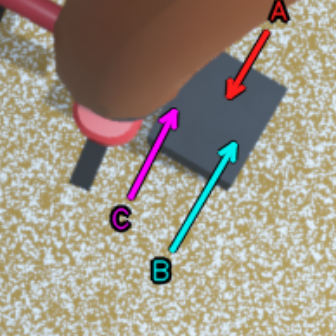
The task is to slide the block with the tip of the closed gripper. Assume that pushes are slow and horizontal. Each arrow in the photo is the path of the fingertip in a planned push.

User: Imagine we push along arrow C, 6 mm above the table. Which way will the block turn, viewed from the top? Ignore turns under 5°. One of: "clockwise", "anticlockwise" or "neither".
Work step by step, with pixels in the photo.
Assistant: The push goes from (130, 197) to (174, 111).
In the photo, it goes mostly up.
The center of mass is at (215, 117). Projected to the push's height, it's at (214, 122).
The push's line passes left of the center of mass.
Pushing up, left of the center of mass, turns it clockwise.
Answer: clockwise
